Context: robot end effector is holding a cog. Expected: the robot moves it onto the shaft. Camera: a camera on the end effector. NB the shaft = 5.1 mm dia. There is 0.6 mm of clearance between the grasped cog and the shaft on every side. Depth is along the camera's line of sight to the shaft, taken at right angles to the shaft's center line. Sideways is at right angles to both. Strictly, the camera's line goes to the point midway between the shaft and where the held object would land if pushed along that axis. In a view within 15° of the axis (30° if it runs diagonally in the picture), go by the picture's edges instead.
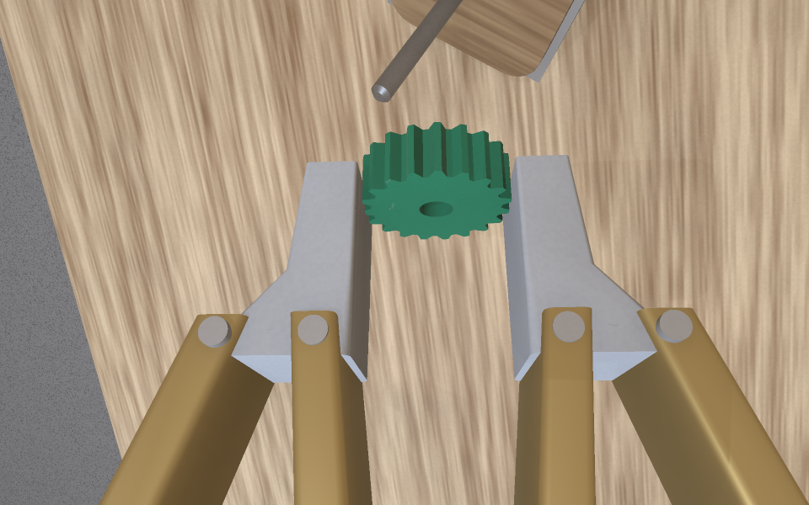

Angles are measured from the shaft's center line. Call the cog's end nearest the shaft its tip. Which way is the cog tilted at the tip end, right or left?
Left

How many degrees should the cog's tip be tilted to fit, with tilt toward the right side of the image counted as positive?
28°

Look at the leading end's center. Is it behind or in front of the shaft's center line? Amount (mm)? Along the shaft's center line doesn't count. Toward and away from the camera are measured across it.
In front, 19.0 mm

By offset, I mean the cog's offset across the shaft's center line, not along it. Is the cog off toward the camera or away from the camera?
toward the camera
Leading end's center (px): (435, 165)
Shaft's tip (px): (378, 96)
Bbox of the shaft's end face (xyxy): [373, 92, 383, 101]
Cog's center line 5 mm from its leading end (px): (435, 187)
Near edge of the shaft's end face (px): (380, 93)
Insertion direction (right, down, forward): [0.47, -0.77, 0.43]
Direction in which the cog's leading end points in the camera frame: [0.00, -0.93, 0.38]

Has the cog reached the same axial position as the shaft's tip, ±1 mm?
No
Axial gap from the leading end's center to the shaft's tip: 19.4 mm
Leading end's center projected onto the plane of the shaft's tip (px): (476, 99)
